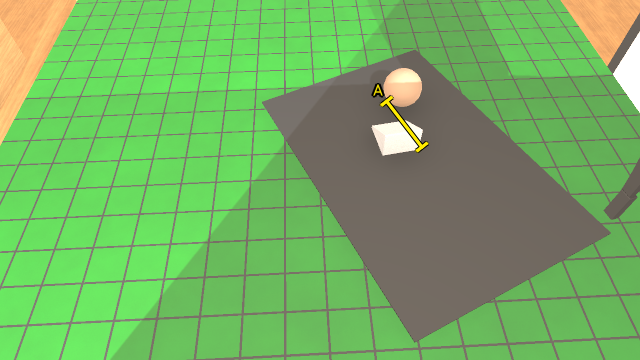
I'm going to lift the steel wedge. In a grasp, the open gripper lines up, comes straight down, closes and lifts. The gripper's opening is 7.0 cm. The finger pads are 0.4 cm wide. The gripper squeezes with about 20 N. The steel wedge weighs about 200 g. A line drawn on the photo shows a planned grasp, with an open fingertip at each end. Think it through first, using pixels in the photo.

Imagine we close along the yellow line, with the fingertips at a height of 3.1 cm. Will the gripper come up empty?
Open fingertips: [386, 101] and [422, 147]
Way in: clear.
Between the pads: nothing. They close 0.3 cm short of it.
Answer: Yes.
